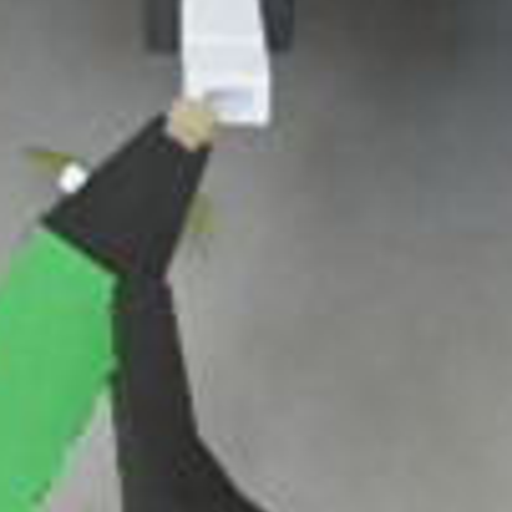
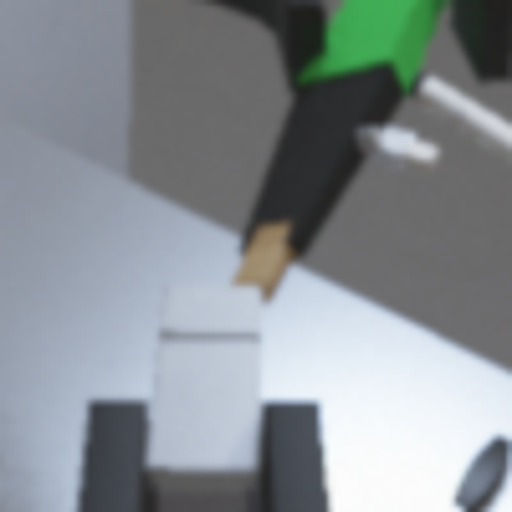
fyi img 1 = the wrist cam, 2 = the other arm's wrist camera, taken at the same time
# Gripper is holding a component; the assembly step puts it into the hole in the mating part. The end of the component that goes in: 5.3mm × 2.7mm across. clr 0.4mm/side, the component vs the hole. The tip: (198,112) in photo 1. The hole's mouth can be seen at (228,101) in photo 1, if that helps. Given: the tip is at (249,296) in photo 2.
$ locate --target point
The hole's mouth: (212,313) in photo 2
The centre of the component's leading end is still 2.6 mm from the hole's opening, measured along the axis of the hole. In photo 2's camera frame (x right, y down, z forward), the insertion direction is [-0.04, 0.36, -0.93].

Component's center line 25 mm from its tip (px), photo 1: (125,220)
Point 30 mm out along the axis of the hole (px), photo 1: (247,281)
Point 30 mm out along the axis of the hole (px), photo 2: (221,155)
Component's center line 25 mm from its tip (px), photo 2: (323,146)
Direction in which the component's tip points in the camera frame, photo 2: [-0.35, 0.46, -0.81]
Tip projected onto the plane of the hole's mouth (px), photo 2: (249,313)
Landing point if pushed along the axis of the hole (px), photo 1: (197,99)

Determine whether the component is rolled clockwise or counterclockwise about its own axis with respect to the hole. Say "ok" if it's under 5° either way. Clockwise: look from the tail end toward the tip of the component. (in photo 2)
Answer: Clockwise

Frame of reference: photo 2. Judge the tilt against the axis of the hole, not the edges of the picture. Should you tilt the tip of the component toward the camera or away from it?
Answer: toward

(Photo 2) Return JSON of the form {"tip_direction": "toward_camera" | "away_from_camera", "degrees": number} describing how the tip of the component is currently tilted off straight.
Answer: {"tip_direction": "away_from_camera", "degrees": 9}

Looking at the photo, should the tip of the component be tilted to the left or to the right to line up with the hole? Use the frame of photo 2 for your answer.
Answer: To the right.

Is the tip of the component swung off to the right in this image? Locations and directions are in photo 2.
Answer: No.

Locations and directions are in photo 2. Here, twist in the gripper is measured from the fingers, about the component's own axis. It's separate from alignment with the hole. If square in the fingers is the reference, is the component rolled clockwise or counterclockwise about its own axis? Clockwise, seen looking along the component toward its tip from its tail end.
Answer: Clockwise

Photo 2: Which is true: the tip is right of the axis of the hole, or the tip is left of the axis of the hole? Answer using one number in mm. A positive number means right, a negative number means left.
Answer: +3
